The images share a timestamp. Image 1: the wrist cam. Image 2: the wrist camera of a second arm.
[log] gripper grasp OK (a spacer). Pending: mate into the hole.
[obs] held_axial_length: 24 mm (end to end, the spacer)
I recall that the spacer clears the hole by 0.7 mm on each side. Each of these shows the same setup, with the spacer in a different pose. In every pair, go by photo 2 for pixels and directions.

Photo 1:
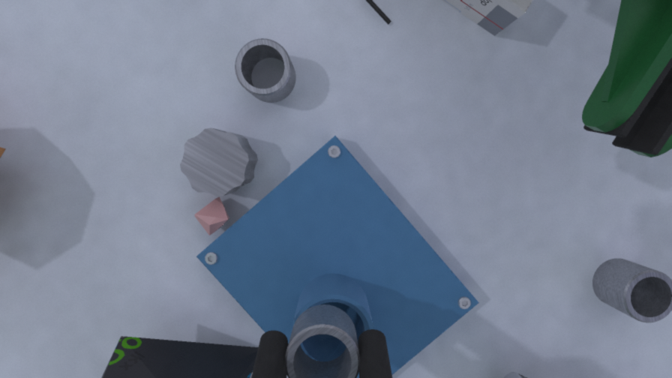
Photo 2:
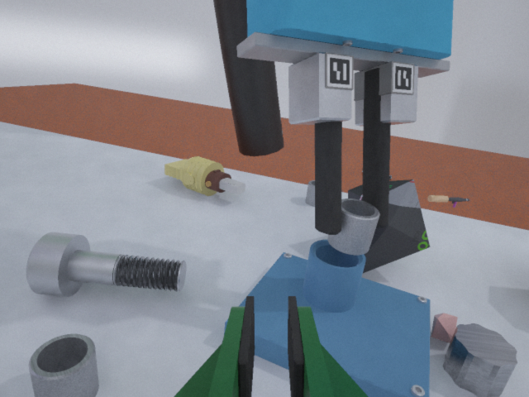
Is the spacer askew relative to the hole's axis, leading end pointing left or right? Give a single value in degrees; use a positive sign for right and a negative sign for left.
-2.5
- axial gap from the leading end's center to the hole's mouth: 8.7 mm

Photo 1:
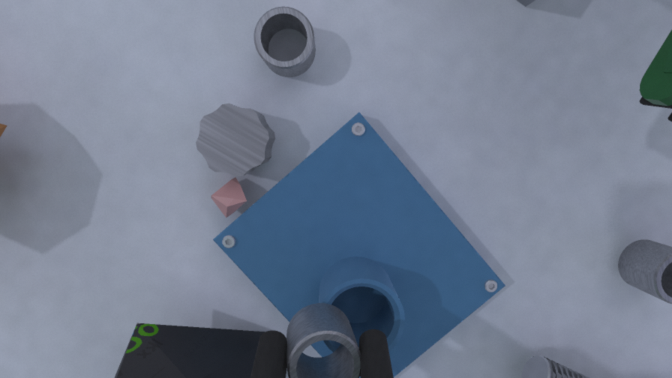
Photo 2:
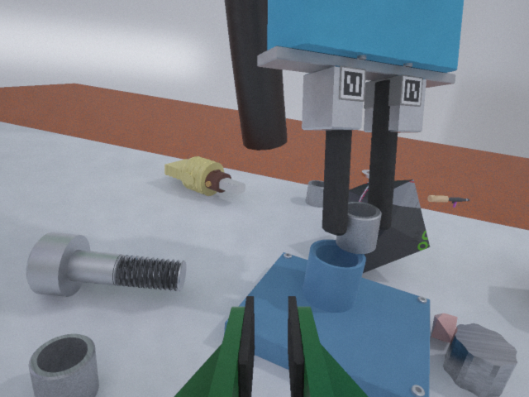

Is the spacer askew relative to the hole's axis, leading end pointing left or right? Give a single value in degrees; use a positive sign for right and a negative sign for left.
4.5
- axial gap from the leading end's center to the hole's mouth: 2.4 mm

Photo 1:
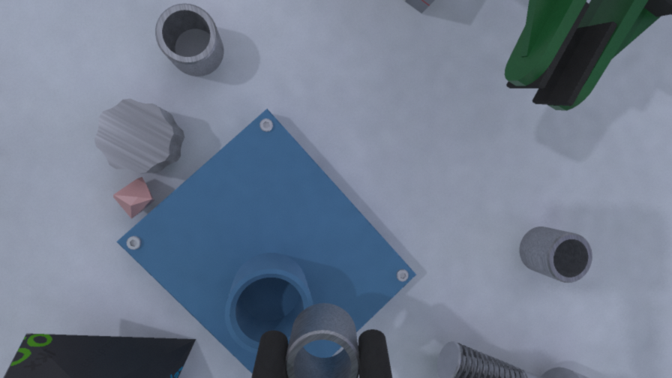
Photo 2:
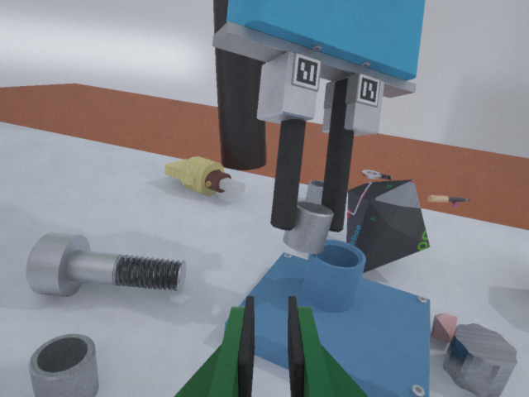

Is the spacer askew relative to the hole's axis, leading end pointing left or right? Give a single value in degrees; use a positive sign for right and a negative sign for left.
-4.6
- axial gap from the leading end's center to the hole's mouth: 4.4 mm

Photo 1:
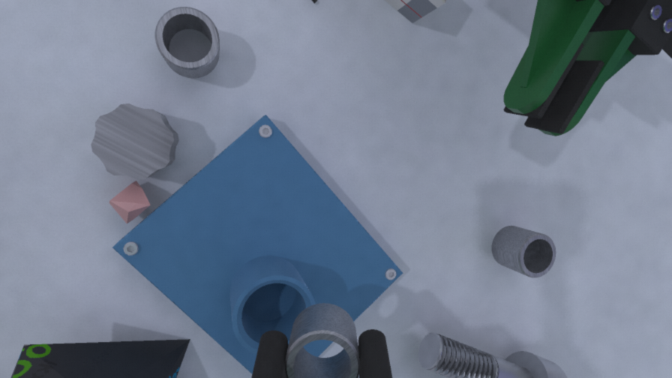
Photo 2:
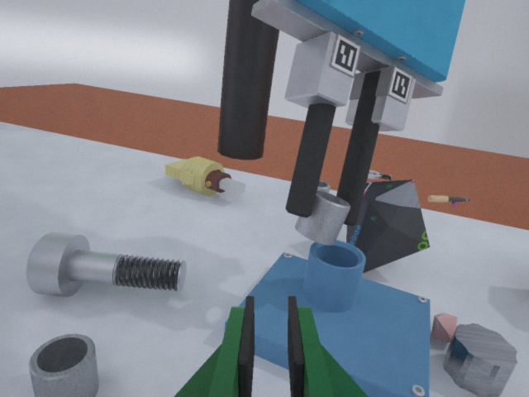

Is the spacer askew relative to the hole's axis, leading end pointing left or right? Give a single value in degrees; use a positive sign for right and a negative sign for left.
-11.6
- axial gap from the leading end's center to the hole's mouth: 13.5 mm

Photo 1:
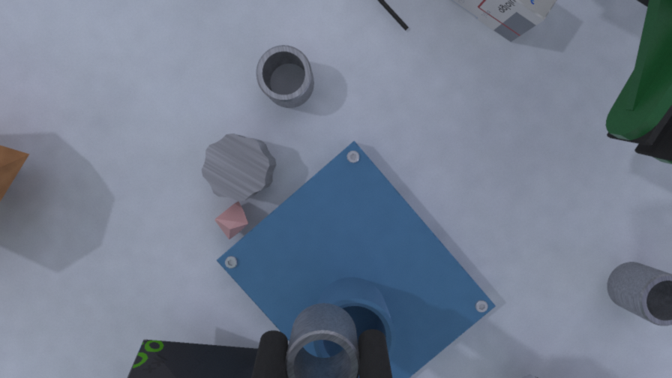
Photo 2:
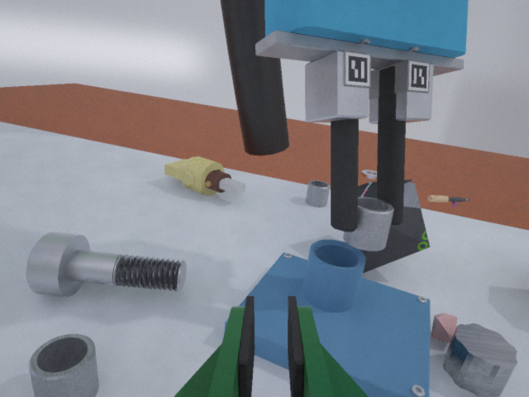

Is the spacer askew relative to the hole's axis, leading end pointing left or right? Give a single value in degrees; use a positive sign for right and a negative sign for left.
1.7
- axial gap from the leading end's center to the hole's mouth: 10.6 mm
